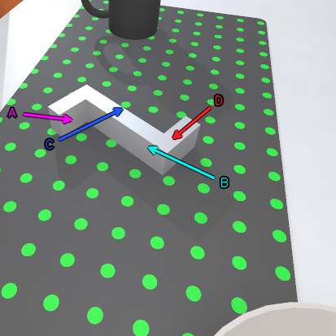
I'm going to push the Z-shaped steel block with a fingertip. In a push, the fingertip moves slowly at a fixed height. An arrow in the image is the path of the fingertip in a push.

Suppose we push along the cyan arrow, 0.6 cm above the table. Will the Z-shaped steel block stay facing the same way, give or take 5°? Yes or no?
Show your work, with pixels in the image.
The push goes from (213, 177) to (149, 147).
In the image, it goes mostly left.
The center of mass is at (122, 127). Projected to the push's height, it's at (121, 133).
The push's line passes through the center of mass.
Pushing left, through the center of mass, slides it with almost no turn.
Answer: Yes
